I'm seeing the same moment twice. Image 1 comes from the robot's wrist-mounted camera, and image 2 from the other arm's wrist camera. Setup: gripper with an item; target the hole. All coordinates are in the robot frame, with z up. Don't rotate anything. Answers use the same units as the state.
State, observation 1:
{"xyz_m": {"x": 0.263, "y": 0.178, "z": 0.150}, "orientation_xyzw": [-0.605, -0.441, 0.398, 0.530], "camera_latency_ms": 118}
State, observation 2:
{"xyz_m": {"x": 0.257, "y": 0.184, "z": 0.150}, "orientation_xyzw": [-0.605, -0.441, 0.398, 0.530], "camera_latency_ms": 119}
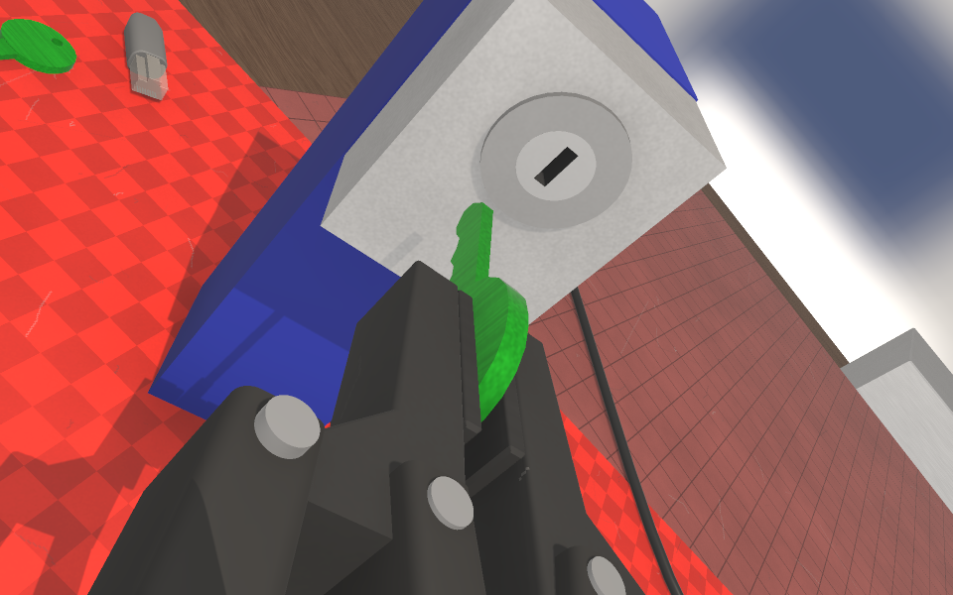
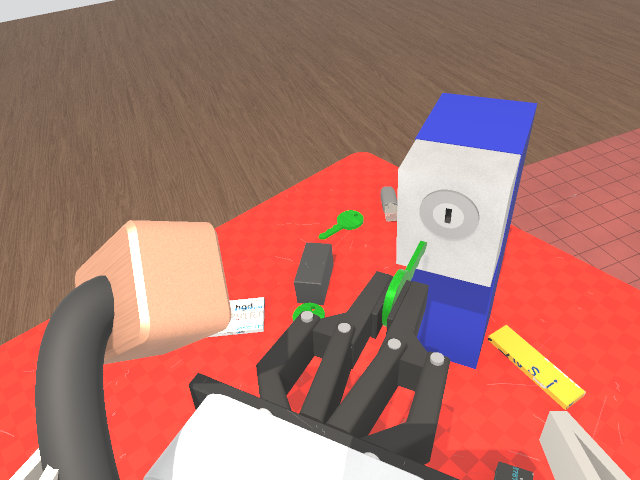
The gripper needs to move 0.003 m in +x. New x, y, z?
{"x": 0.260, "y": 0.184, "z": 0.150}
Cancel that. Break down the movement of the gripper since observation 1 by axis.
{"x": -0.006, "y": 0.006, "z": 0.000}
